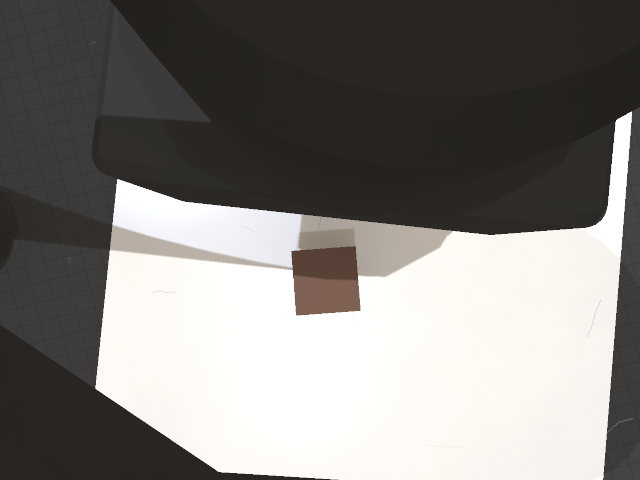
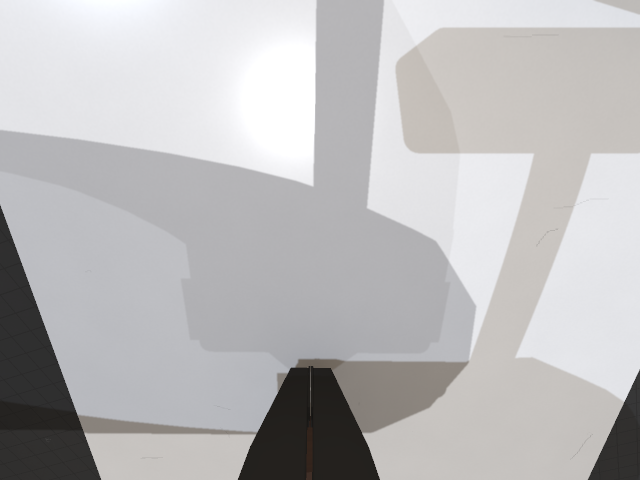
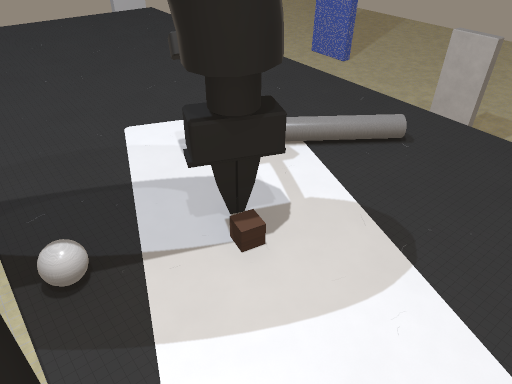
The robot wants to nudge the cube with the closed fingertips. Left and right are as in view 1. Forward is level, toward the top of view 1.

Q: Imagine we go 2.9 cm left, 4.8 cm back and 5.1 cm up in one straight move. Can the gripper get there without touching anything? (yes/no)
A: yes
